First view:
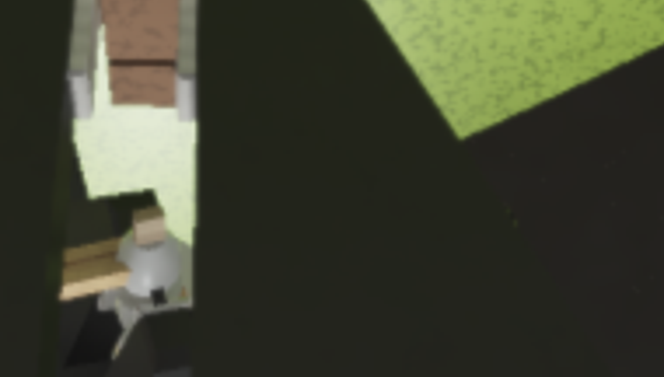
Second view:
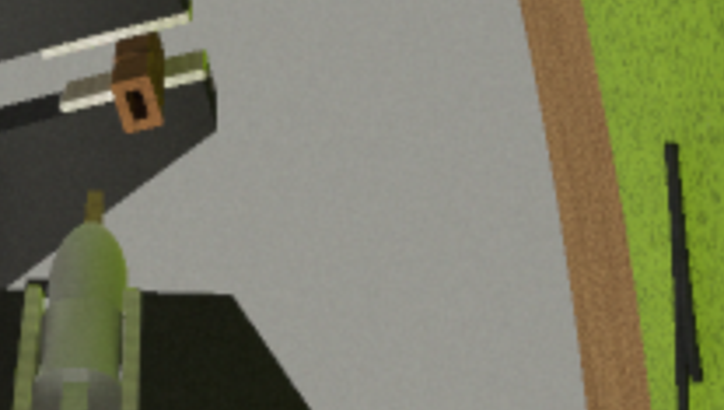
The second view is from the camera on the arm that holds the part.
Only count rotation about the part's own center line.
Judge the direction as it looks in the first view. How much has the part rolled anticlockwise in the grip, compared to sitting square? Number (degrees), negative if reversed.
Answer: 0.0
